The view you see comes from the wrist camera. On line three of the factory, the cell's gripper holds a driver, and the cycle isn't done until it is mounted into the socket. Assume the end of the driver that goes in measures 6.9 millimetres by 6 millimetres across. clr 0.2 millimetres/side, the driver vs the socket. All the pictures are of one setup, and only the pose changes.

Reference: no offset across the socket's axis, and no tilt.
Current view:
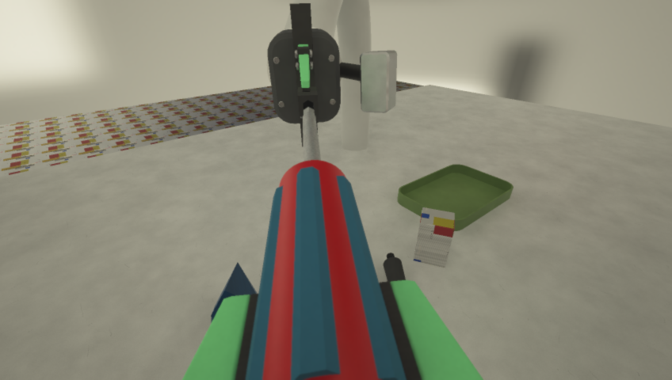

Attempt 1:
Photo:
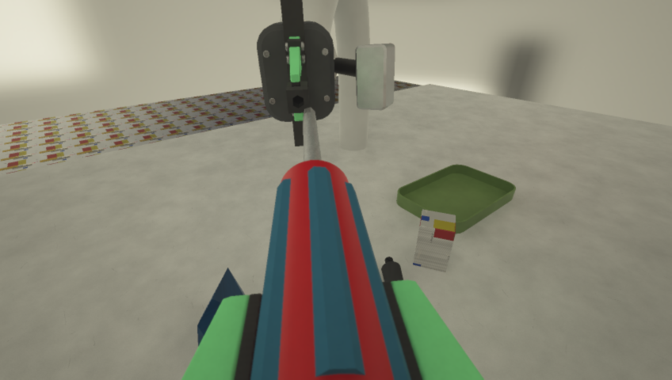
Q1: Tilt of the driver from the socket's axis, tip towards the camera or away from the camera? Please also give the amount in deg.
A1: 0°
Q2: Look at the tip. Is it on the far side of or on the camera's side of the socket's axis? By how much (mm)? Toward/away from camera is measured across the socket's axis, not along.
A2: 5.9 mm to the far side
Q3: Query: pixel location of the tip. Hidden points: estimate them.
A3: [309, 112]
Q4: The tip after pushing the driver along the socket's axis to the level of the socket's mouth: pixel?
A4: [309, 112]
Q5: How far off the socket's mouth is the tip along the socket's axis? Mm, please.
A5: Unclear when looking along the axis: roughly 0 to 4 mm. A side view would help.
